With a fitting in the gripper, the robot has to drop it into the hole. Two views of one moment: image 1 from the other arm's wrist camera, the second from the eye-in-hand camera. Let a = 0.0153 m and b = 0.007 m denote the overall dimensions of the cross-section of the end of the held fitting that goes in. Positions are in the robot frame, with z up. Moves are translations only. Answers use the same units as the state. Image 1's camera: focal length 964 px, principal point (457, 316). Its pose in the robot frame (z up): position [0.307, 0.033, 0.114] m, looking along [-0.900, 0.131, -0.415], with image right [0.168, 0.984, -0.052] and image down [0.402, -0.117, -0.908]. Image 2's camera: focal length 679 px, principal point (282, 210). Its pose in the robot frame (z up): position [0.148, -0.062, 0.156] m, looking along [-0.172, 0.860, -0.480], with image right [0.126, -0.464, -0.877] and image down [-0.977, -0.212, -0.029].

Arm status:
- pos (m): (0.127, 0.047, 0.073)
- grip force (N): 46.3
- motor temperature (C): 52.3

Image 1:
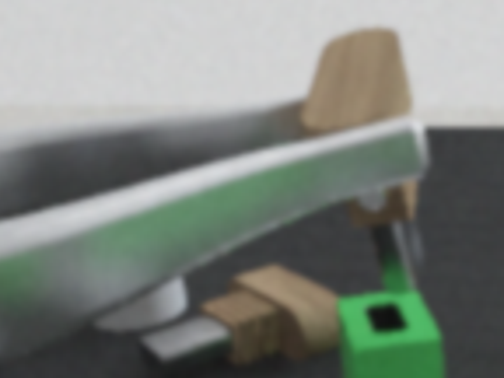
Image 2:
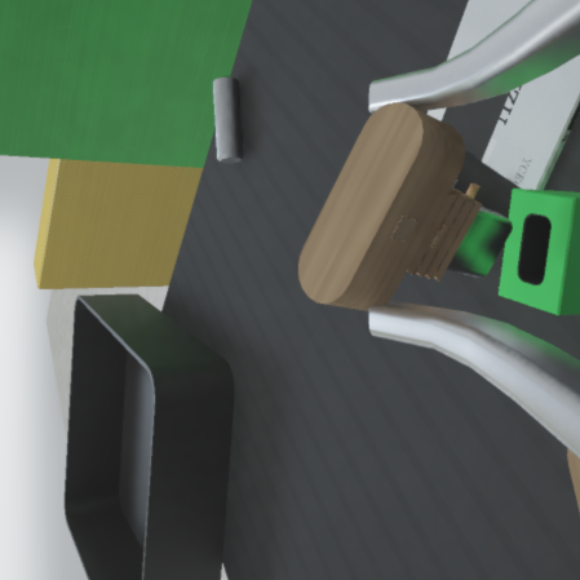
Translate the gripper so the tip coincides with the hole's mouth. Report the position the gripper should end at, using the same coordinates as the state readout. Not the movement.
(0.127, 0.042, 0.064)
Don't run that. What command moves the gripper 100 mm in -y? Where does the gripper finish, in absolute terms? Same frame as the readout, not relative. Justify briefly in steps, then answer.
Now at (0.127, 0.047, 0.073)
Move by (0.000, -0.100, 0.000)
x: 0.127 + 0.000 = 0.127
y: 0.047 - 0.100 = -0.053
z: 0.073 + 0.000 = 0.073
Answer: (0.127, -0.053, 0.073)
